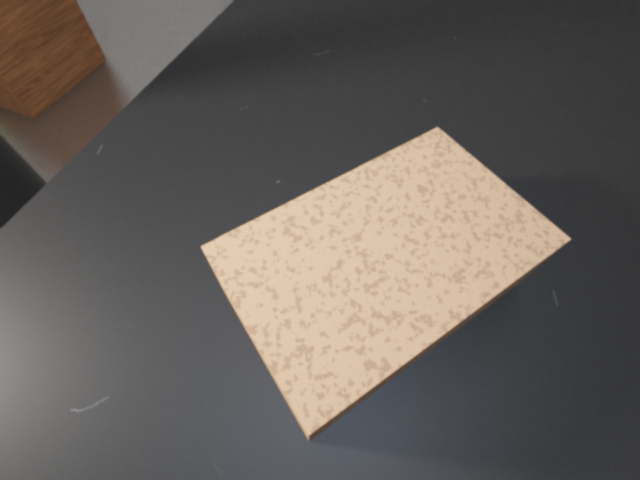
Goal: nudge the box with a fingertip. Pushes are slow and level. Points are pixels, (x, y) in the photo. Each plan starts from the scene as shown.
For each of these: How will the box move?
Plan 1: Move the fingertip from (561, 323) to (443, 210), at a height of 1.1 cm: It slides, and turns counterclockwise by about 35° (seen from above).
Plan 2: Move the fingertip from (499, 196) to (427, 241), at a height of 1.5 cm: It slides along with almost no turn.
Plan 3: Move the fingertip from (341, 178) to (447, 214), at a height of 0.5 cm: It slides, and turns clockwise by about 25° (seen from above).
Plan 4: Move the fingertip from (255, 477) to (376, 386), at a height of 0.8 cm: It slides, and turns counterclockwise by about 20° (seen from above).
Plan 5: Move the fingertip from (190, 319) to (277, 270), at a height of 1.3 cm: It slides, and turns clockwise by about 15° (seen from above).
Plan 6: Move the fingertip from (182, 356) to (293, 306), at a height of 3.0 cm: It slides along with almost no turn.
